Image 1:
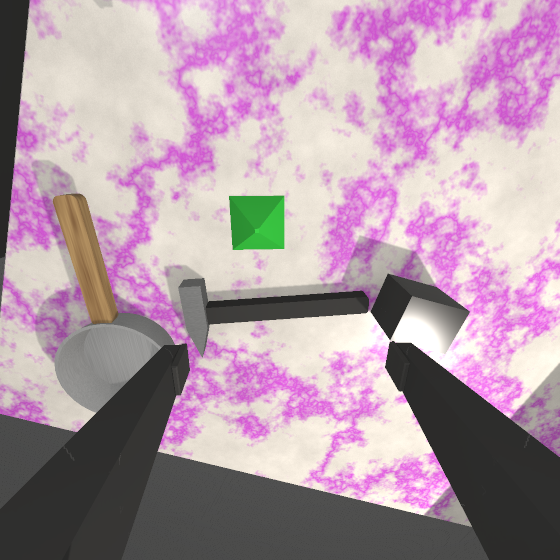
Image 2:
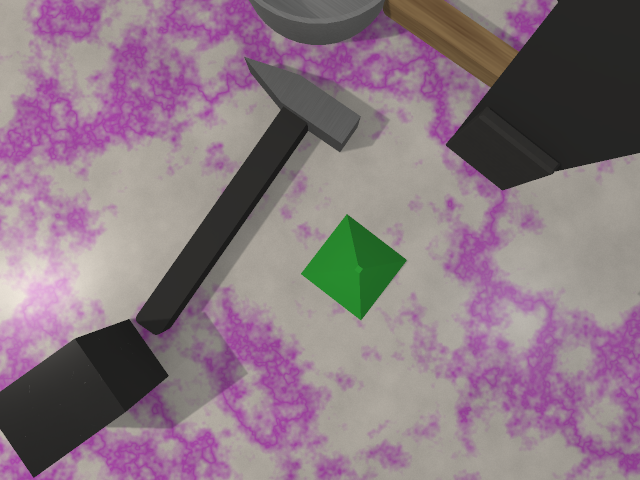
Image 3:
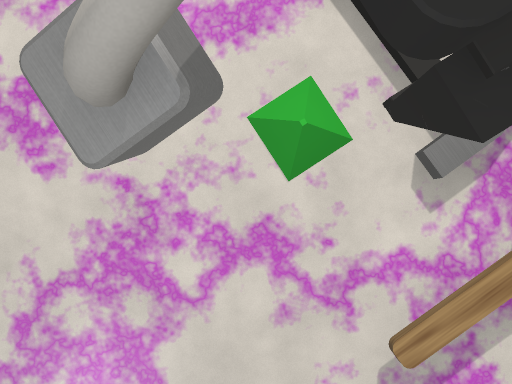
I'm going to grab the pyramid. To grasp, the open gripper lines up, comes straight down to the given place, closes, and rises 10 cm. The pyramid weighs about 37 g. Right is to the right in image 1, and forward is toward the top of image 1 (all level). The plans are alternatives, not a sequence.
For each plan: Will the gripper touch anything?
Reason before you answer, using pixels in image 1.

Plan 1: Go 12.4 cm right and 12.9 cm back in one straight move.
Path of the gripper's tip: (289, 355) to (491, 527)
Height above the table: 21.1 cm to 21.1 cm
Nothing is in the way.
Answer: No.

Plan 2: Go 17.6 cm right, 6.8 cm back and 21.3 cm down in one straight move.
Path of the gripper's tip: (289, 355) to (423, 291)
Height above the table: 21.1 cm to -0.2 cm
After 19.9 cm, a finger hits the block at (447, 305).
Answer: Yes.
